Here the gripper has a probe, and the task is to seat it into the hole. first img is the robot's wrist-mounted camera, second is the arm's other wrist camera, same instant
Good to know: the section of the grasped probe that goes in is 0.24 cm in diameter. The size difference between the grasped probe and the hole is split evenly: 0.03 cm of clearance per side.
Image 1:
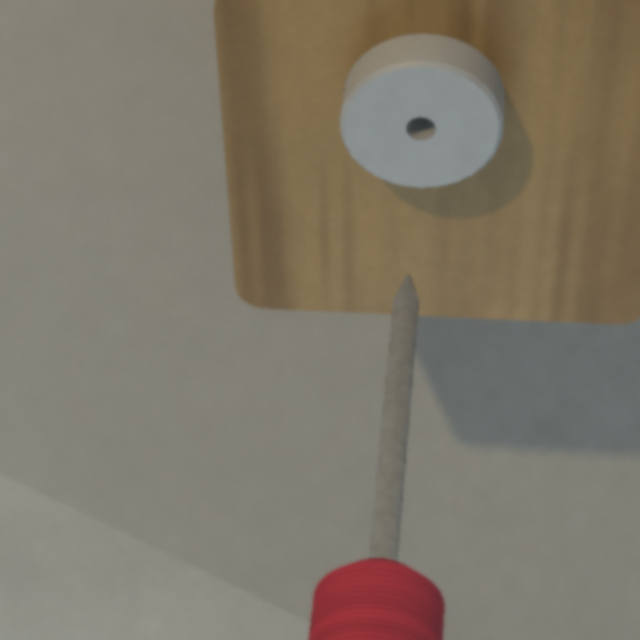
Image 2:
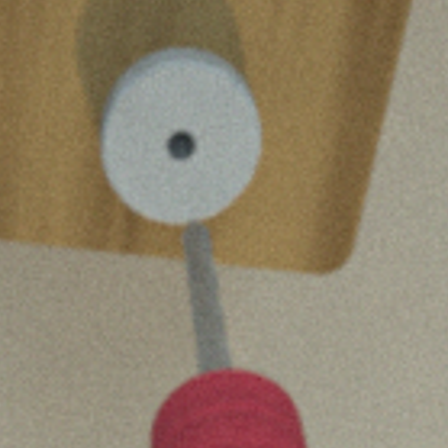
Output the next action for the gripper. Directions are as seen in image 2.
It's lined up and straight, so push it straight in.
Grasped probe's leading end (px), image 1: (408, 275)
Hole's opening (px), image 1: (420, 128)
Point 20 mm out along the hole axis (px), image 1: (408, 271)
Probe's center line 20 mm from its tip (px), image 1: (393, 438)
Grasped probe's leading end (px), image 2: (193, 220)
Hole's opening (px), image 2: (181, 145)
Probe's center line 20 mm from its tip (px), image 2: (208, 322)
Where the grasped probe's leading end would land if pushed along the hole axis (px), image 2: (181, 144)
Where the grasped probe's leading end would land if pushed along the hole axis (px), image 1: (421, 129)
